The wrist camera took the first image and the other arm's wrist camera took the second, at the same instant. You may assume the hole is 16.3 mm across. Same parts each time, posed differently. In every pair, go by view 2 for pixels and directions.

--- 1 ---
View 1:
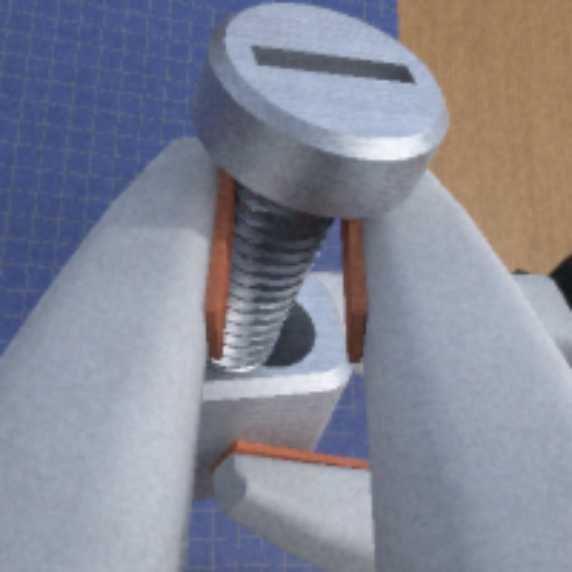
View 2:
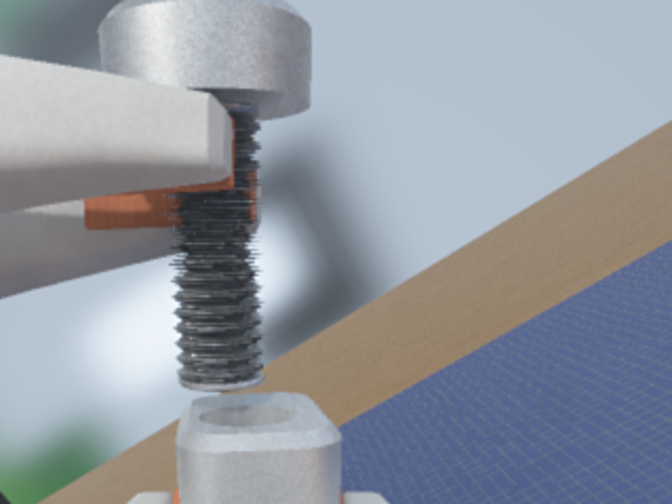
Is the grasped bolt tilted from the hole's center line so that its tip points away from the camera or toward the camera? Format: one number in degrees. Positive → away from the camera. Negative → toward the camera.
4
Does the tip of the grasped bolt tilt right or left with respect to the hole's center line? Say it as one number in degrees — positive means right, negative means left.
0
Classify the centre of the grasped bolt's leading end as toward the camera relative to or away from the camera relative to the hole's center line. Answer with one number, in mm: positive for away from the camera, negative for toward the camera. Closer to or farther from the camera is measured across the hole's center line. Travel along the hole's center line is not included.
9.1

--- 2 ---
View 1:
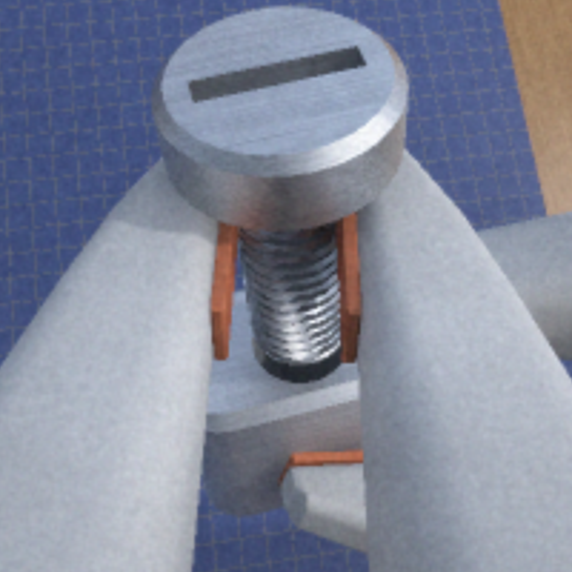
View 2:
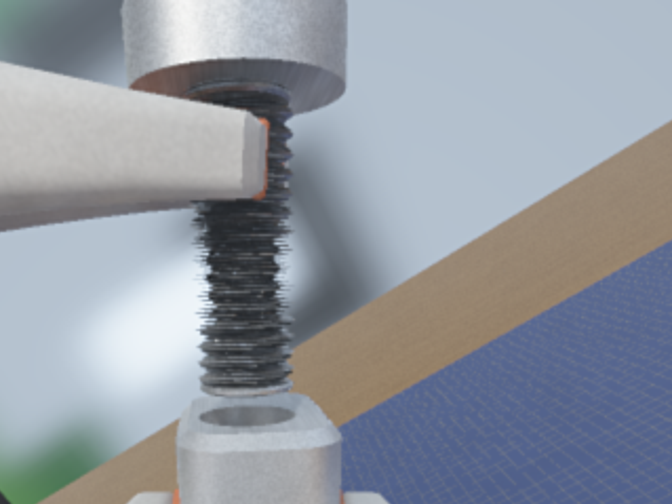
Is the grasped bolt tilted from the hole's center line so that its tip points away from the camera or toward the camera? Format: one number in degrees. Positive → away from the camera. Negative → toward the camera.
0
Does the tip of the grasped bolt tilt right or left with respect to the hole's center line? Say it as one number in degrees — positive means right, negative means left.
0
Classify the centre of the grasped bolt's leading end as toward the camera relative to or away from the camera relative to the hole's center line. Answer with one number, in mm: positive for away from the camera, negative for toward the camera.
0.0
